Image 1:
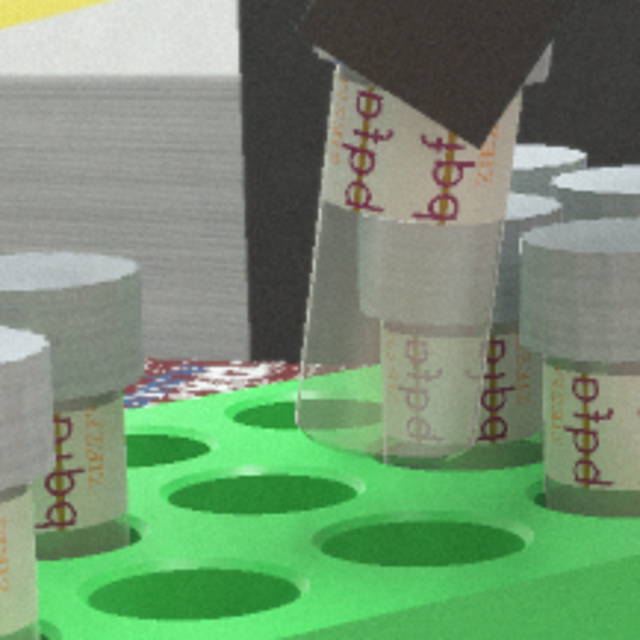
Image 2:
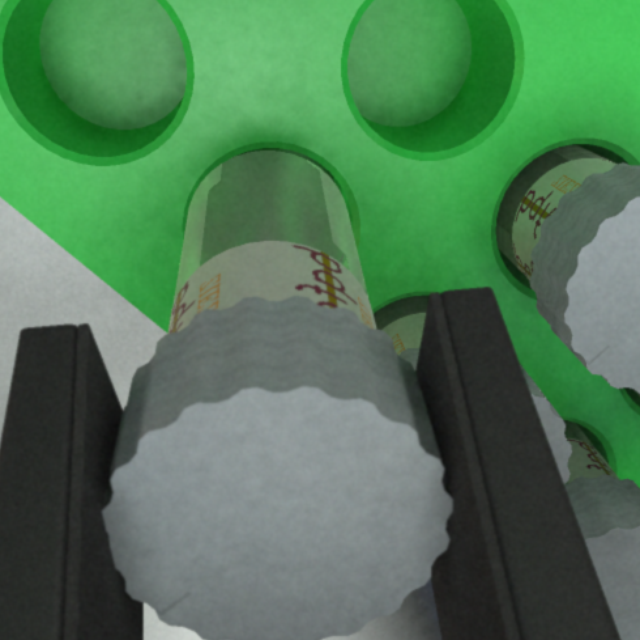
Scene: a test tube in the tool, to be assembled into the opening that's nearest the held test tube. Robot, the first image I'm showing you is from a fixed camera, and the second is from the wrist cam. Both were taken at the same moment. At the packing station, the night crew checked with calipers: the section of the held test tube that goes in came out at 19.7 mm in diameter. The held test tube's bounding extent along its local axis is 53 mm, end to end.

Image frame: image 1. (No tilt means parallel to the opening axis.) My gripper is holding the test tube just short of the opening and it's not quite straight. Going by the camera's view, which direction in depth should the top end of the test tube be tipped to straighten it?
Away from the camera
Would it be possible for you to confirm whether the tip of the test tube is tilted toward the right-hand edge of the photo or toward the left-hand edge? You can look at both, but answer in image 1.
It is tilted toward the left-hand edge.
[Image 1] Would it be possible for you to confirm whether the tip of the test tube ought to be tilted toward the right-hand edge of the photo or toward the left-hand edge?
It ought to be tilted toward the right-hand edge.
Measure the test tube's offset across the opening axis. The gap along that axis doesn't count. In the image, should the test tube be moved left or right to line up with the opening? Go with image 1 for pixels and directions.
Right
